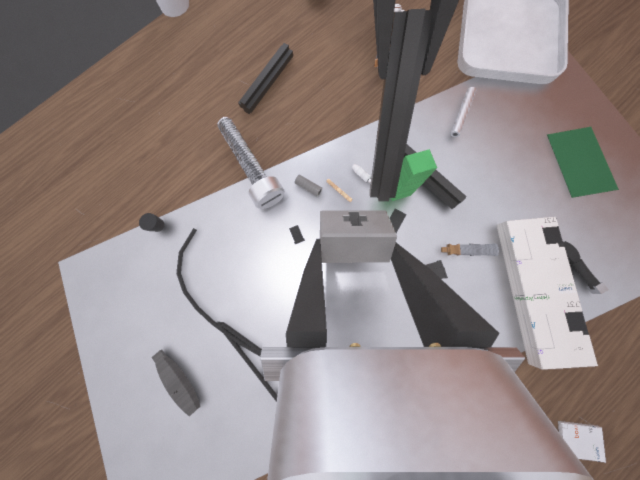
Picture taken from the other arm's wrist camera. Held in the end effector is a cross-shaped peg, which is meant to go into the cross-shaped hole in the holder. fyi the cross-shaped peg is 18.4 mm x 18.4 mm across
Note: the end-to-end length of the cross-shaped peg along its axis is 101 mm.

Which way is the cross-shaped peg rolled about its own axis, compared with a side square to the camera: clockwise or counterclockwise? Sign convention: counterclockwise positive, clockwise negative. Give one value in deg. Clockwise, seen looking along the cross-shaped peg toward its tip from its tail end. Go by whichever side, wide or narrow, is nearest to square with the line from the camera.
11
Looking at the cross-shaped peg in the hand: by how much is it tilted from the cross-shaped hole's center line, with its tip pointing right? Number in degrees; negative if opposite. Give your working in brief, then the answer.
Tip at (382, 195)
50 mm back along its center line: (394, 123)
If it were straight, that would be at (397, 124)
The difference has a component of 3.3 px left
At about 1.66 px/mm, that's 3.3 / 1.66 = 2.0 mm
Its tail end leans asin(2.0 / 50) = 2° that way, so its tip points right
Answer: 2
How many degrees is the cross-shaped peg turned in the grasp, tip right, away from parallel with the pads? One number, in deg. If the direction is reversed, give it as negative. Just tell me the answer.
-4
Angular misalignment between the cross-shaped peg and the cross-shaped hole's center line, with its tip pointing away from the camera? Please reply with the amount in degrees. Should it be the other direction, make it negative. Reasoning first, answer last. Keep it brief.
If it were straight, the cross-shaped peg would be seen about 62° from end-on
It's seen about 64° from end-on
Its tail end leans 64 - 62 = 2° away from the camera, so its tip points toward the camera
Answer: -2
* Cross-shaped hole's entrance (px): (355, 218)
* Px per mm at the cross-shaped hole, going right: 1.2
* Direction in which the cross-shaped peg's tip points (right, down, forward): [0.03, 0.79, 0.61]
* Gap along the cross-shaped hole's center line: 21.4 mm
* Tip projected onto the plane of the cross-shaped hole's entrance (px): (377, 218)
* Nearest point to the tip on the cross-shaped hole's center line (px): (358, 195)
